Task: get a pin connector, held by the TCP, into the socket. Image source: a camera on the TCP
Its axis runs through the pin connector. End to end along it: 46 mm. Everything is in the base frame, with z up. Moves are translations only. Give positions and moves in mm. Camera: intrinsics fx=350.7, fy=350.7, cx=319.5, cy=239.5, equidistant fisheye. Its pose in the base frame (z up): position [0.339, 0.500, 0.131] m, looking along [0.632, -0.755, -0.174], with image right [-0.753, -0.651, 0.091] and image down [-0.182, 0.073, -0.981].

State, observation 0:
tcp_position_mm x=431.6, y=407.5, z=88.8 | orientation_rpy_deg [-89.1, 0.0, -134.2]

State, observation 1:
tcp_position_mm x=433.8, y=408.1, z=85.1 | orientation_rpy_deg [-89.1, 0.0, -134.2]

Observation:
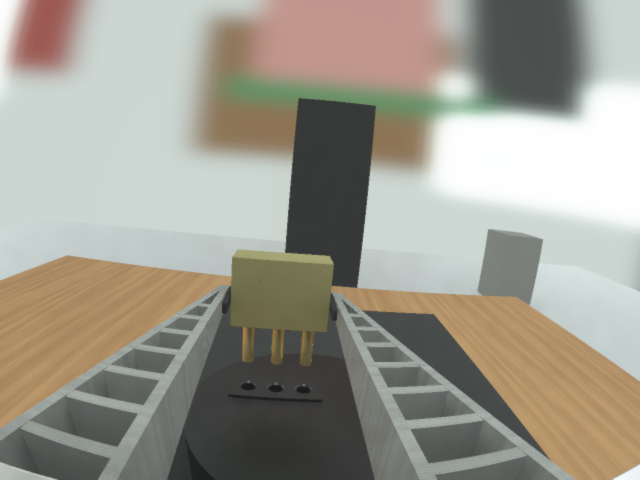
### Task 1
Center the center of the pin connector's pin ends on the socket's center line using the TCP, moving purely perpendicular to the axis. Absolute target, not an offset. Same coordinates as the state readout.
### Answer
x=433.4, y=408.3, z=85.1

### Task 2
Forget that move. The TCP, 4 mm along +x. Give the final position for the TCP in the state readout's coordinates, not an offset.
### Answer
x=437.8, y=408.1, z=85.1
